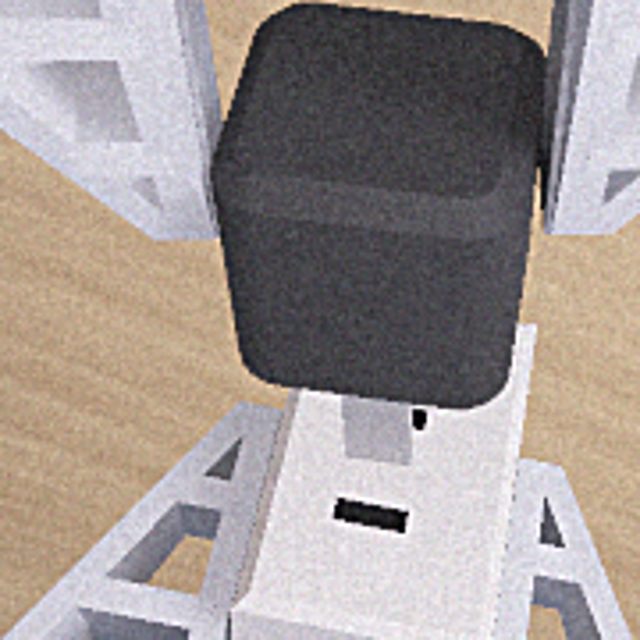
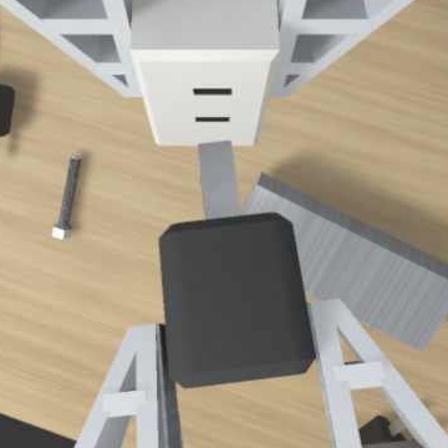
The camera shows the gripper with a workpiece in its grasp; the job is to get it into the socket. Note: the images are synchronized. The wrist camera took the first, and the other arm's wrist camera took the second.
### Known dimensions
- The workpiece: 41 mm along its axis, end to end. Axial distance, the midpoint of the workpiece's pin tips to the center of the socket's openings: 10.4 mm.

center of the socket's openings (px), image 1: (381, 463)

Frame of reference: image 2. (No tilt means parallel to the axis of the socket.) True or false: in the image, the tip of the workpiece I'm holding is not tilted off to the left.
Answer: False

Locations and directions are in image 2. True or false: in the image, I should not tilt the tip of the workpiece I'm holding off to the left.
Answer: True

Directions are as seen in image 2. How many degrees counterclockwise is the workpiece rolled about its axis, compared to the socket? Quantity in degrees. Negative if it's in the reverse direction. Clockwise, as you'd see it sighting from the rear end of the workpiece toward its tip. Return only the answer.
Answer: 0

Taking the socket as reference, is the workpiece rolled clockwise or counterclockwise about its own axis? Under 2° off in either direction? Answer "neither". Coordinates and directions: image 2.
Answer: neither
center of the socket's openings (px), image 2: (212, 106)
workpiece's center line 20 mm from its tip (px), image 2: (226, 254)

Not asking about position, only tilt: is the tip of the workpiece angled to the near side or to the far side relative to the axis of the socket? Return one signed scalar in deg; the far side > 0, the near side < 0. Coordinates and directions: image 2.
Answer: +1

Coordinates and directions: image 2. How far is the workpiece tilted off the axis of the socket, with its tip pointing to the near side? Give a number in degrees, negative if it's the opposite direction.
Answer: -1
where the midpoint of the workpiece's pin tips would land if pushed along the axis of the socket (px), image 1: (379, 458)
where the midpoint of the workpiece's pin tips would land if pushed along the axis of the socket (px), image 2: (213, 107)
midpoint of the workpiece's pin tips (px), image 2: (214, 154)
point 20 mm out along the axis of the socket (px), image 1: (403, 350)
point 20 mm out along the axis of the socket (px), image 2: (212, 200)
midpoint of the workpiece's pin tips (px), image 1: (390, 403)

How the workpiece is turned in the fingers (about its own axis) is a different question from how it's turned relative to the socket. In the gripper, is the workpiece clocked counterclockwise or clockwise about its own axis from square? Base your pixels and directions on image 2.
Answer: clockwise
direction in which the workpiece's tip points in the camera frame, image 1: [-0.01, 0.57, 0.82]

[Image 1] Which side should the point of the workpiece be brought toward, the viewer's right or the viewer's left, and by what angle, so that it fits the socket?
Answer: The viewer's left, 7°

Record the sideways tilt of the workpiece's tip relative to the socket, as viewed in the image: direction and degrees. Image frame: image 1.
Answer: Right, 7°
